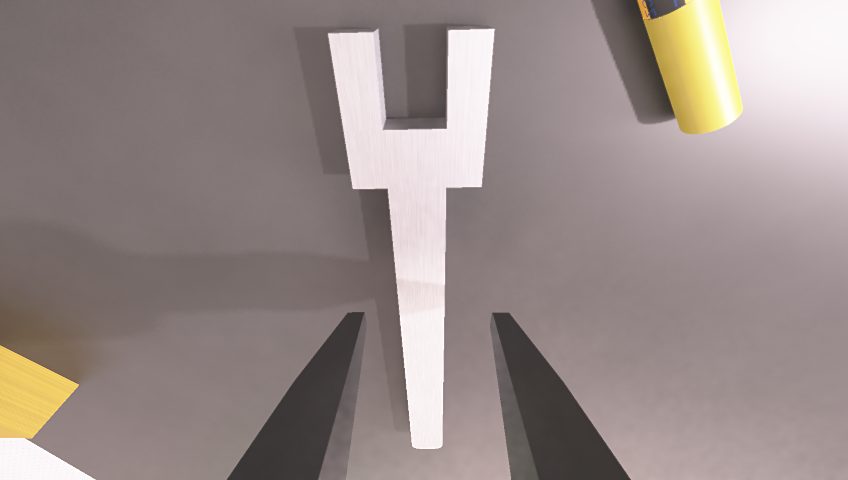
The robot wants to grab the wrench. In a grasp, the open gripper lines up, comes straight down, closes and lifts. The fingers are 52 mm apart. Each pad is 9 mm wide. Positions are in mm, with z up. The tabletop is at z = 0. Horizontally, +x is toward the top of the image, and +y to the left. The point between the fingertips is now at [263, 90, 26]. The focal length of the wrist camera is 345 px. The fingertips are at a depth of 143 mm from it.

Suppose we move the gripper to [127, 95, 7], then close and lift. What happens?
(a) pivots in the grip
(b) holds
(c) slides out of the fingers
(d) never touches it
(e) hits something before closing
a

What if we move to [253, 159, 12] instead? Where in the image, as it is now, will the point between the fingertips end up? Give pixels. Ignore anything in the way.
[279, 307]
